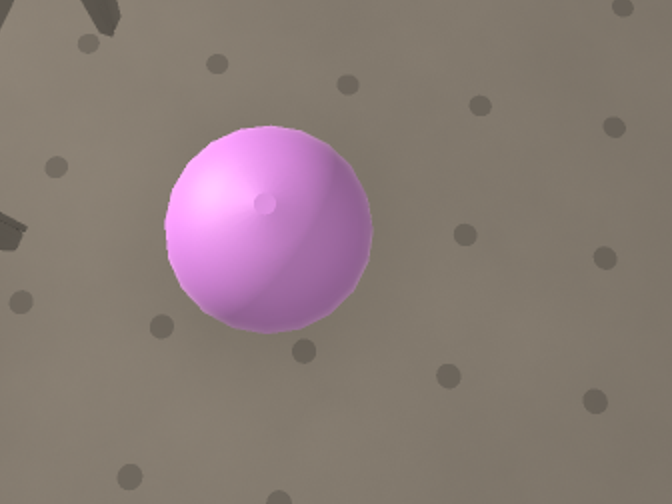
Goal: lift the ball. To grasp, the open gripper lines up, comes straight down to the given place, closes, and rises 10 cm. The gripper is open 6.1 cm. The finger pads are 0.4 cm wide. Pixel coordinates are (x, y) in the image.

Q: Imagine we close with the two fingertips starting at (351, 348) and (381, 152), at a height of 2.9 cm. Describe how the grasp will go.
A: It slips out as the fingers close.
